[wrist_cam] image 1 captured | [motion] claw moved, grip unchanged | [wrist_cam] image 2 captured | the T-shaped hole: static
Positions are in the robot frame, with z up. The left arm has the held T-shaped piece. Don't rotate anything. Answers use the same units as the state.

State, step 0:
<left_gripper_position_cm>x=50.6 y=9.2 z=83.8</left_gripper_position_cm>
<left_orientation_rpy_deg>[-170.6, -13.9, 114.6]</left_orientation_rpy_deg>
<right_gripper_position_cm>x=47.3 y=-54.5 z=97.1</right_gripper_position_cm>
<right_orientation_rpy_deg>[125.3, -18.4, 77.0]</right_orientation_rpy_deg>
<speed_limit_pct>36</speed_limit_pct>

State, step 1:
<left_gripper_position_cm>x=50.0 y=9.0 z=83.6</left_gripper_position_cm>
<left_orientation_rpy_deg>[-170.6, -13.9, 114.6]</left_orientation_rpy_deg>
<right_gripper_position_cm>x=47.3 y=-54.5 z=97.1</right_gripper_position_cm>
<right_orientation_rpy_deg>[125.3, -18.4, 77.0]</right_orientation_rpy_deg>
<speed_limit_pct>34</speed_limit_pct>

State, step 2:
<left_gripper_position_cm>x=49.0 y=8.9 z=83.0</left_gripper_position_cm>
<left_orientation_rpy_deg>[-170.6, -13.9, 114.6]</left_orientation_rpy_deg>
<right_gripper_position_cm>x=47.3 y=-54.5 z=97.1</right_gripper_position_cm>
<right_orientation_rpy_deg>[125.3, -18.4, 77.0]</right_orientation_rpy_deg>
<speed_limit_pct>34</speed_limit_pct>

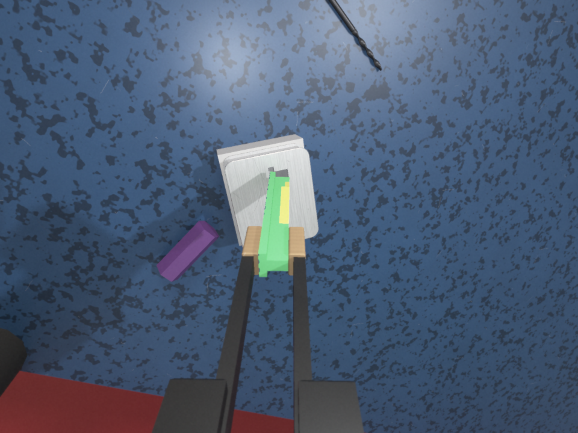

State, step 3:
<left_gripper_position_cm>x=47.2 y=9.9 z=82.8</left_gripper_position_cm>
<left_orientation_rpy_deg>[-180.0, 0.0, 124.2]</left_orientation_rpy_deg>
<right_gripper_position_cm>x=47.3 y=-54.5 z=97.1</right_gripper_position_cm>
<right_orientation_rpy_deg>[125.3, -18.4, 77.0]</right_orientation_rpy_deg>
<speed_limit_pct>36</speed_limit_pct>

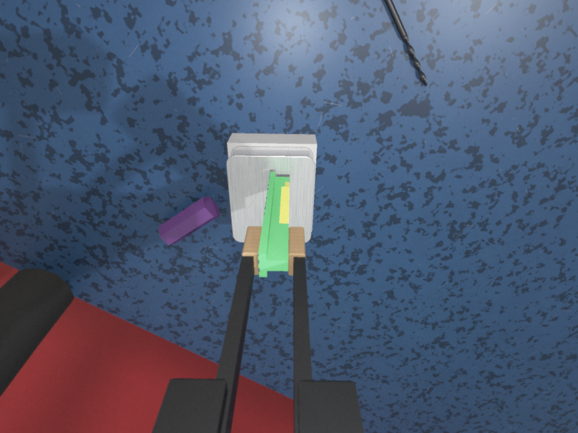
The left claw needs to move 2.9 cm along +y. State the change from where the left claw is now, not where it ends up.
x=0.0 y=2.9 z=0.0

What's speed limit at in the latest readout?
36%

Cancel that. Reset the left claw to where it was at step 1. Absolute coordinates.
x=50.0 y=9.0 z=83.6
